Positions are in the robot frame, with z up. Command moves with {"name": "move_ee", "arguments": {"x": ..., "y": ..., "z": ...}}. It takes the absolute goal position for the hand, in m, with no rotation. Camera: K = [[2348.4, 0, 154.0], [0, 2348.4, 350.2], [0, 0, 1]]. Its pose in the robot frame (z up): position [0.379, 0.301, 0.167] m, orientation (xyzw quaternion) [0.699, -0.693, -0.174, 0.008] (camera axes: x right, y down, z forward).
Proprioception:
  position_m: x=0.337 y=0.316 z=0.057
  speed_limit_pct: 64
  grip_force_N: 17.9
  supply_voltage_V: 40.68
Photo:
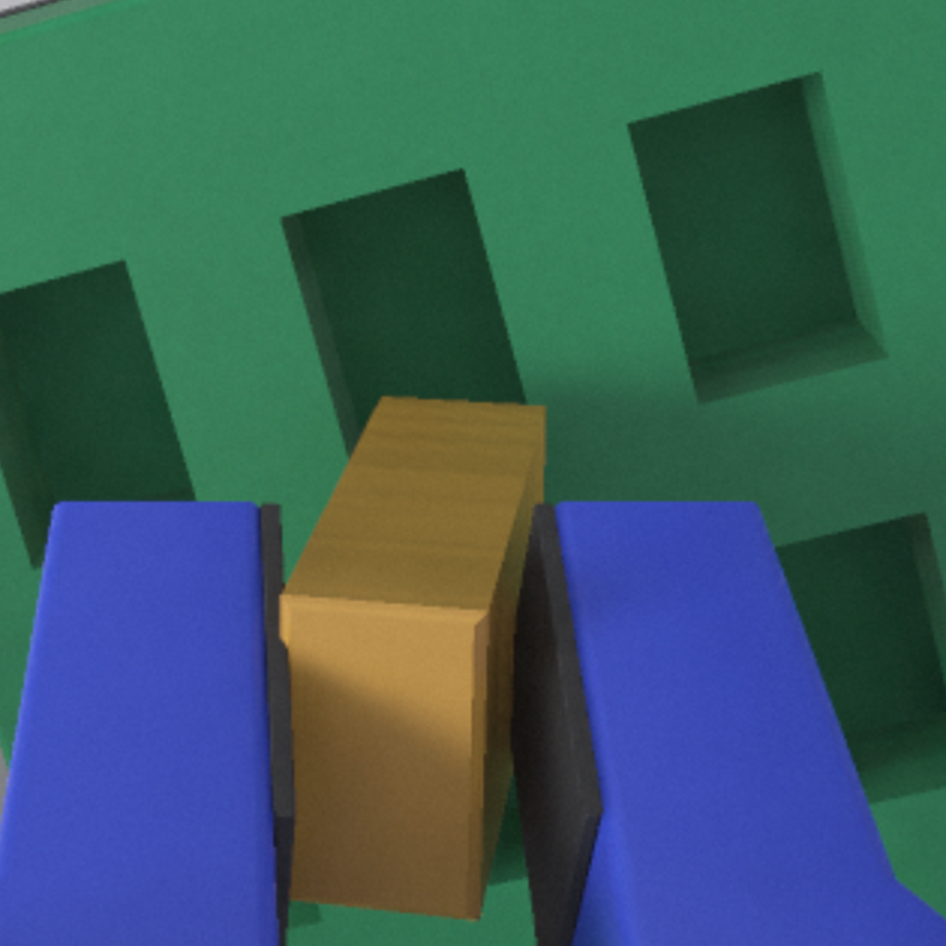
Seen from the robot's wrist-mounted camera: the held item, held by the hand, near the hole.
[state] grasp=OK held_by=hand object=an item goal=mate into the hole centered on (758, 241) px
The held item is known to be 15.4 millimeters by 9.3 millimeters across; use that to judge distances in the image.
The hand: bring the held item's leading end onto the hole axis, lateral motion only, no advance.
{"name": "move_ee", "arguments": {"x": 0.353, "y": 0.299, "z": 0.055}}
